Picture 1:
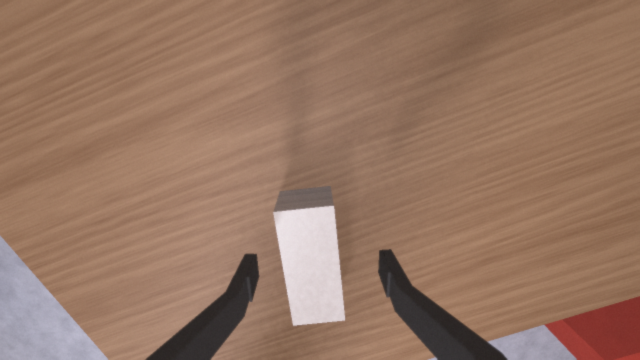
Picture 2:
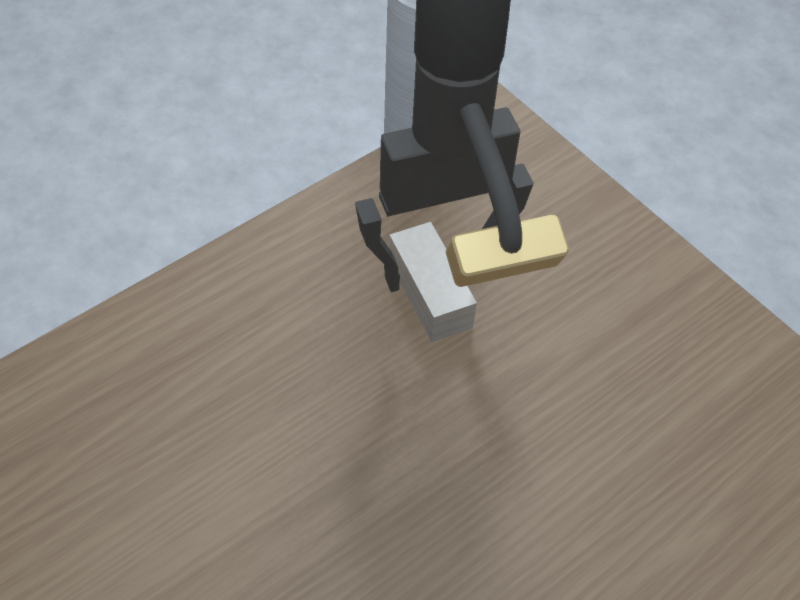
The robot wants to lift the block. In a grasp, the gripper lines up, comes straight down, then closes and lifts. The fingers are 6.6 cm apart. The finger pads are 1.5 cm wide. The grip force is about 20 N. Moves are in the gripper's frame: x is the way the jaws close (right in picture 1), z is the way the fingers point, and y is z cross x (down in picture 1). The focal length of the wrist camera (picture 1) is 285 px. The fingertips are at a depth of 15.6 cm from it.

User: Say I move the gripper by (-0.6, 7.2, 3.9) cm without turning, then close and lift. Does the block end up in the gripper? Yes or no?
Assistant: No
